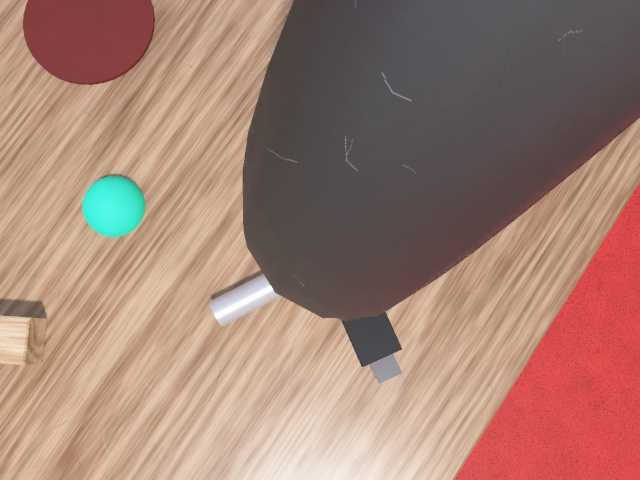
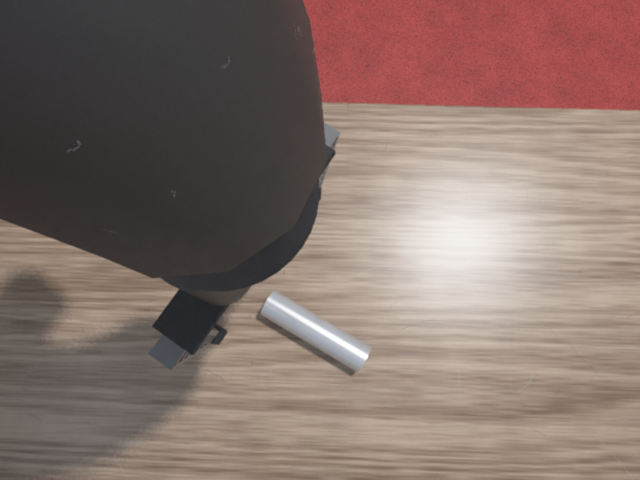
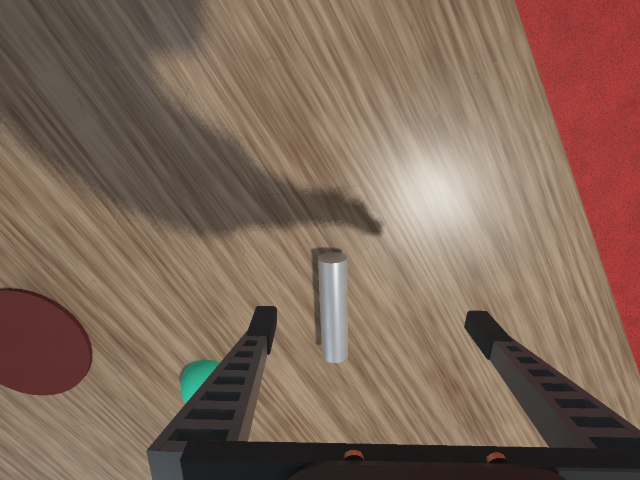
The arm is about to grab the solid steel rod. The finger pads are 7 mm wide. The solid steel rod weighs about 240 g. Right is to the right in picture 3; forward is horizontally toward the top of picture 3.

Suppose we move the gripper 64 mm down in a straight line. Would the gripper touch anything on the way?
No
